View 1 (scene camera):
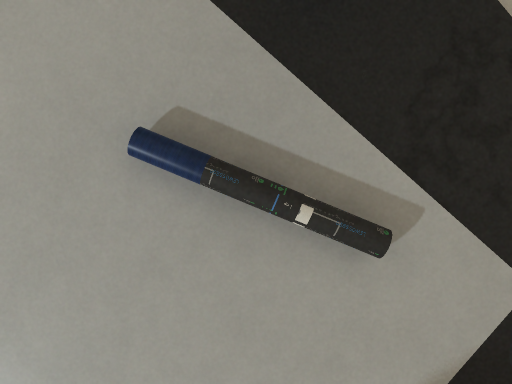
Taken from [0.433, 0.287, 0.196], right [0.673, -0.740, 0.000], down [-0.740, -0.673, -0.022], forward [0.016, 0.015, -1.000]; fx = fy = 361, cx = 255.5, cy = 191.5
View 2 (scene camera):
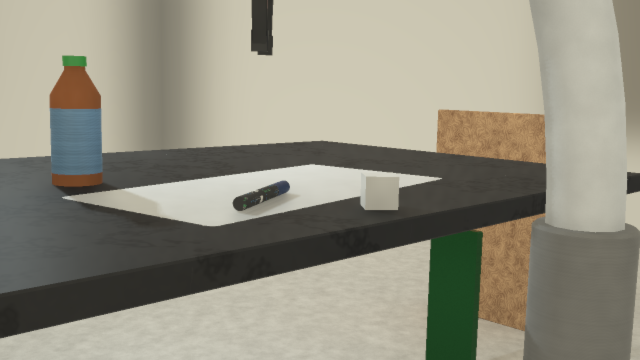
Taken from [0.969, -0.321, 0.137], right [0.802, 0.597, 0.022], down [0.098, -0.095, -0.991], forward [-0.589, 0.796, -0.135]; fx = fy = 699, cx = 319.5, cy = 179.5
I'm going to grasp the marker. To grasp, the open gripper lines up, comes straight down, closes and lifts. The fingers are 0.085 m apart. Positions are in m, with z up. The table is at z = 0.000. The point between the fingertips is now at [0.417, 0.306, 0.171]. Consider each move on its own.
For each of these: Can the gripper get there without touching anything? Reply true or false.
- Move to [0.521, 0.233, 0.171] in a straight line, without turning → true
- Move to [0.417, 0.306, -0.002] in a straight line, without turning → false
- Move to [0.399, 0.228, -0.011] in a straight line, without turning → false
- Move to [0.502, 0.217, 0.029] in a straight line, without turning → true
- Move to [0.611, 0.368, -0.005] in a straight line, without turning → false
